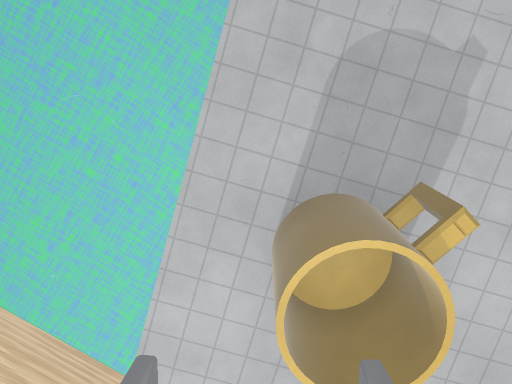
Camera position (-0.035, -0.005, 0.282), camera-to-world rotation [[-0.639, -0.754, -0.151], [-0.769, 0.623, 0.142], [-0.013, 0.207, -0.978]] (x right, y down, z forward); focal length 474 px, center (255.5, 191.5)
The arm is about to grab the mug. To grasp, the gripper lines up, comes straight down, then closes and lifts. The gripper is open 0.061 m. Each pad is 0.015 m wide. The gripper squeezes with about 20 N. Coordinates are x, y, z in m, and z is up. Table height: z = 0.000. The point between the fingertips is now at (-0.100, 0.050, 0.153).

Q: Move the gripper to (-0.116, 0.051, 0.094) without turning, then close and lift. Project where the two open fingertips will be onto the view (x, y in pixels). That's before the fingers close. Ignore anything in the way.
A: (210, 323) and (352, 325)

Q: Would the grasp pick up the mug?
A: No

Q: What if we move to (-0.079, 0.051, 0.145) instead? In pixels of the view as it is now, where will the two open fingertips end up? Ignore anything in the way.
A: (115, 315) and (309, 318)
